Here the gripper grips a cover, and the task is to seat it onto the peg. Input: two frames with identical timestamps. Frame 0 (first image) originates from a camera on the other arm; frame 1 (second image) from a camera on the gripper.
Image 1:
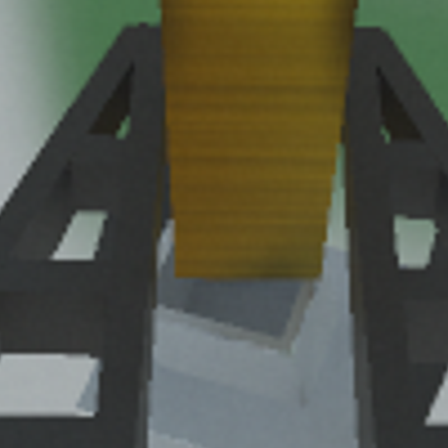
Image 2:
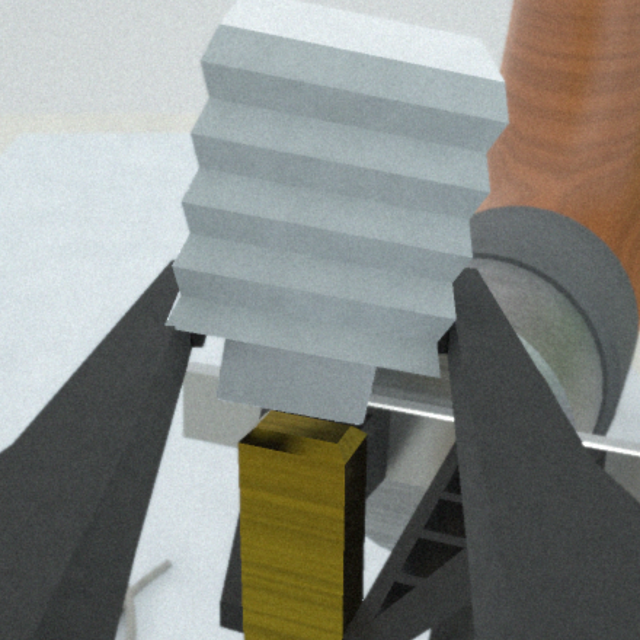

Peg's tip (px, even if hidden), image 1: [248, 251]
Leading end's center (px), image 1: [227, 282]
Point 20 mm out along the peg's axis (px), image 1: [245, 324]
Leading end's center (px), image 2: [292, 389]
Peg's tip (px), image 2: [303, 426]
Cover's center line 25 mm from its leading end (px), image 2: [322, 236]
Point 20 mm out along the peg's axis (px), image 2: [302, 303]
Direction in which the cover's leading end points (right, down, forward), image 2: [-0.19, 0.89, 0.42]
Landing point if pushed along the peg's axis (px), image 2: [292, 418]
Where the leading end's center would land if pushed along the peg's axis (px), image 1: [228, 263]
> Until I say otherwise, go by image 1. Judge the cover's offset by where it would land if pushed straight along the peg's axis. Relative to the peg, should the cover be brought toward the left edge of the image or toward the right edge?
It should be brought toward the right edge.
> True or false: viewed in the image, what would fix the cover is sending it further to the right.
True
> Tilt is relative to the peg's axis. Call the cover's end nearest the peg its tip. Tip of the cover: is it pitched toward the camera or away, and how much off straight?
Away, 2°
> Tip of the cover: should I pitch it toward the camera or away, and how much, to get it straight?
Toward, 2°
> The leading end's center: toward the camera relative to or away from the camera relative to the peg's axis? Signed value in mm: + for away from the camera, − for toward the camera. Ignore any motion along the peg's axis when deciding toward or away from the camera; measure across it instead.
-2
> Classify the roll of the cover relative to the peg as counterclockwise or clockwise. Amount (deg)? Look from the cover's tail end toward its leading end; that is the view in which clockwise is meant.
20° counterclockwise
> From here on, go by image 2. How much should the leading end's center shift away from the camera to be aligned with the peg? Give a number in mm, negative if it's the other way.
-2
